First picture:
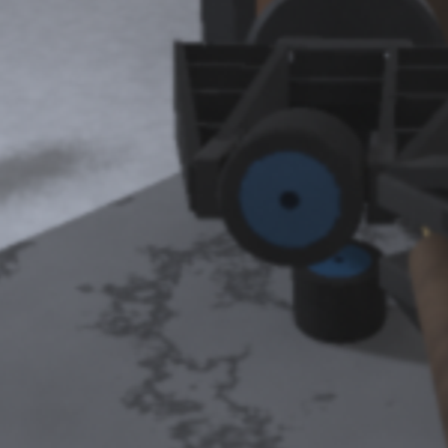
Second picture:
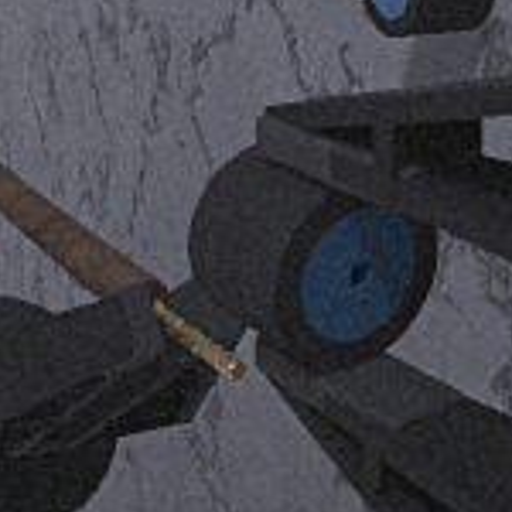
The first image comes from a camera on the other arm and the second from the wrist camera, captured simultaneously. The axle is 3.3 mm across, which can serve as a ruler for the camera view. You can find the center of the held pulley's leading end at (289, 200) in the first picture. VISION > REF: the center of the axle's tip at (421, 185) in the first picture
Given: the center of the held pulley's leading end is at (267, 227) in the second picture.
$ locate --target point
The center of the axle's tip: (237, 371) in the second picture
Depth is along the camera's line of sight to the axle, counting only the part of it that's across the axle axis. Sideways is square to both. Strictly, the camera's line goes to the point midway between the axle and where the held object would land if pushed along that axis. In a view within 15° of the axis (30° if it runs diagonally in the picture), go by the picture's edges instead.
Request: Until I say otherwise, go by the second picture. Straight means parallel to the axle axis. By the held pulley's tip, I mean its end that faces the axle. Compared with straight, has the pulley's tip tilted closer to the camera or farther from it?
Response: Closer to the camera.
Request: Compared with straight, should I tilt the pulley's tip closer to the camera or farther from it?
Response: Farther from the camera.
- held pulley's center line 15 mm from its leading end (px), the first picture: (298, 180)
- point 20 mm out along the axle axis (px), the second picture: (308, 420)
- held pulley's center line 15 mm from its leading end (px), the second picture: (330, 259)
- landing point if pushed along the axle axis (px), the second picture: (255, 221)
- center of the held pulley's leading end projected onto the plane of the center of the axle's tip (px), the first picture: (288, 206)
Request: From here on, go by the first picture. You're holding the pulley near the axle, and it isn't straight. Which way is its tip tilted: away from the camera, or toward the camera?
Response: toward
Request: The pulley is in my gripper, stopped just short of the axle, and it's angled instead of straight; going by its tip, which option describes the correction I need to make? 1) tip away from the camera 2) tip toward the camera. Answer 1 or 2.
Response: 1
